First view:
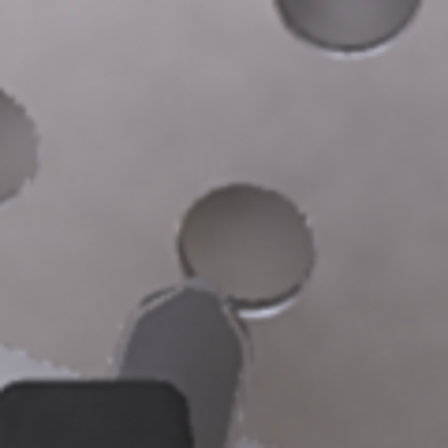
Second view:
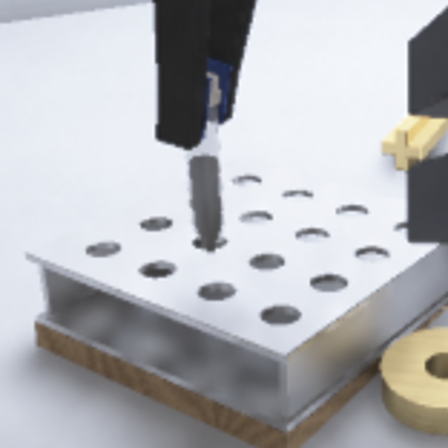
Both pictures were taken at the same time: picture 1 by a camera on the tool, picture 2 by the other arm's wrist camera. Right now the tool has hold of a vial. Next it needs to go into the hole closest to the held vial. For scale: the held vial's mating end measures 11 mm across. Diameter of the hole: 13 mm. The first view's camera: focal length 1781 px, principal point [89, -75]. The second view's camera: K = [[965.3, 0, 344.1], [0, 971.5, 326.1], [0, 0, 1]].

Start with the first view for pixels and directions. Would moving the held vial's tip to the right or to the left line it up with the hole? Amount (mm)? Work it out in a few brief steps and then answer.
Tip at [202, 289], hole at [245, 250]
Gap along the axis ≈ 13.4 mm
Pushed straight in, it lands at [220, 226]
Its miss has a component of 30.3 px to the left
Scale that way ≈ 10.69 px/mm
Offset = 30.3 / 10.69 = 2.8 mm
Answer: right, 2.8 mm
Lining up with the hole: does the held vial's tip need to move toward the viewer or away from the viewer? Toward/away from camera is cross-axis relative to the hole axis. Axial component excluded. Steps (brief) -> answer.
The first view: tip at [202, 289], hole at [245, 250]
The second view: tip at [210, 252], hole at [216, 291]
Let g be the gap along the axis, d the offset away from the first view's camera, and s the offset to the right in the first view
s ≈ -2.8 mm
In the first view it looks 4.2 mm out along the axis: 0.43 g + 0.9 d + 0.02 s = 4.2
In the second view it looks 13.3 mm out along the axis: 0.88 g - 0.38 d - 0.29 s = 13.3
Solving: g = 13.5 mm, d = -1.7 mm
Answer: away
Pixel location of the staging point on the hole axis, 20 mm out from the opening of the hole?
[220, 352]
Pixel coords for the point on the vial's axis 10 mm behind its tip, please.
[186, 348]
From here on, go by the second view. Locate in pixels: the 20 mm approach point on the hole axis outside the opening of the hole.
[213, 238]
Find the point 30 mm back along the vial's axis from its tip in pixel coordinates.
[203, 169]
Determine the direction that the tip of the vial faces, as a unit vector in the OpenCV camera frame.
[0.00, 0.84, 0.54]
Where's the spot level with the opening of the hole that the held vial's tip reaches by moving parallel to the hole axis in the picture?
[212, 287]
